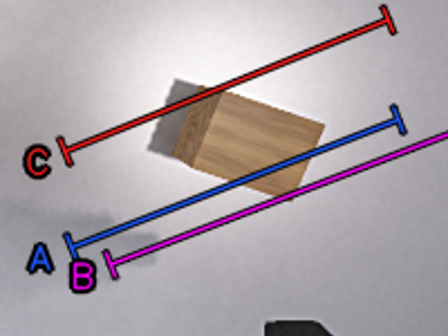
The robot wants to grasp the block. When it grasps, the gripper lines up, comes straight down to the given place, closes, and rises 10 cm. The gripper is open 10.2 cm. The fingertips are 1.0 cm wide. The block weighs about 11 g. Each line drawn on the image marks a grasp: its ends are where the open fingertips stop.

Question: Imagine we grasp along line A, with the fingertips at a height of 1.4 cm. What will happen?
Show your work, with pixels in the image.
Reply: Open fingertips: [71, 247] and [398, 119]
Way in: clear.
The fingers overlap it by 1.2 cm from their tips.
They meet a corner or a slope.
That's too steep for friction to hold.
Answer: It slips out as the fingers close.
